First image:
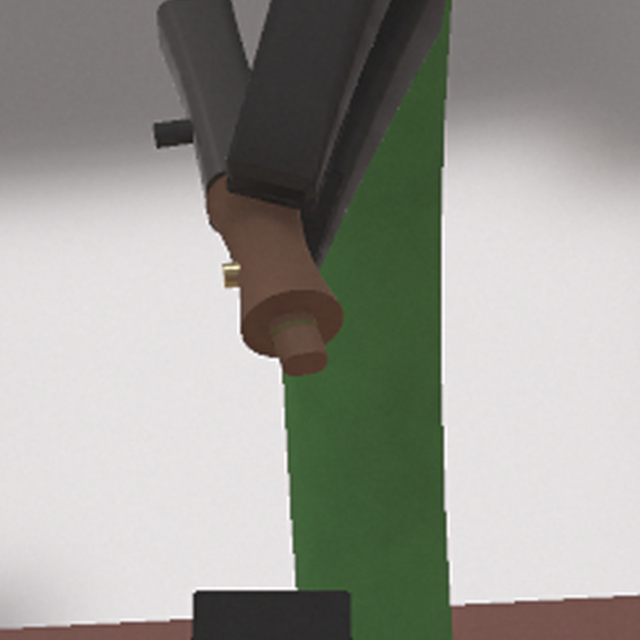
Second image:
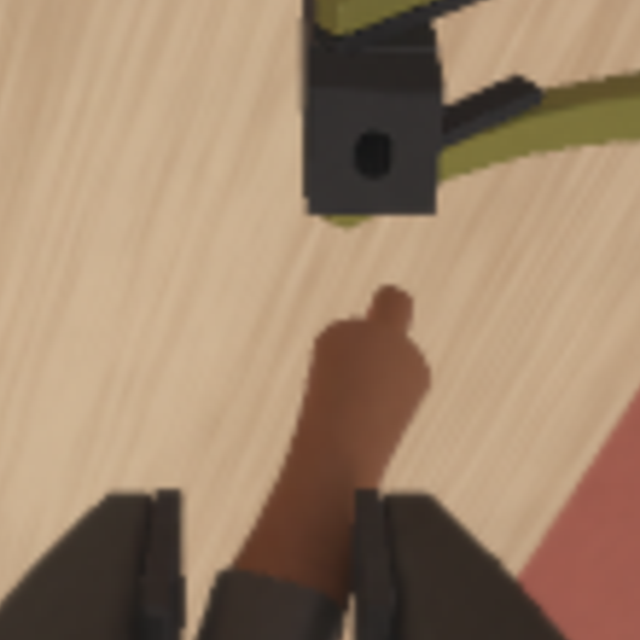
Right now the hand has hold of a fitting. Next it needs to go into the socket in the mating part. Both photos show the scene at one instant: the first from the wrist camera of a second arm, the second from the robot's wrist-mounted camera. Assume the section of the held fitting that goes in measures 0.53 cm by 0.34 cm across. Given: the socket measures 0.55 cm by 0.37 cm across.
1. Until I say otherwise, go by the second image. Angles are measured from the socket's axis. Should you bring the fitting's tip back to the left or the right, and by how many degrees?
The left, 19.8°
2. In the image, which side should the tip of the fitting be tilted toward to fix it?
Left
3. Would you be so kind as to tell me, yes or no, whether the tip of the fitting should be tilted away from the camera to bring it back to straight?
Yes
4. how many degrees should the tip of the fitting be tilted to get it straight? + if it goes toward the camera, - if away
-9.6°
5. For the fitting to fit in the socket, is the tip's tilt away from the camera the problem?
No
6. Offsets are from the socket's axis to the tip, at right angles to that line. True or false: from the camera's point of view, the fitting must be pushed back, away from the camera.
True
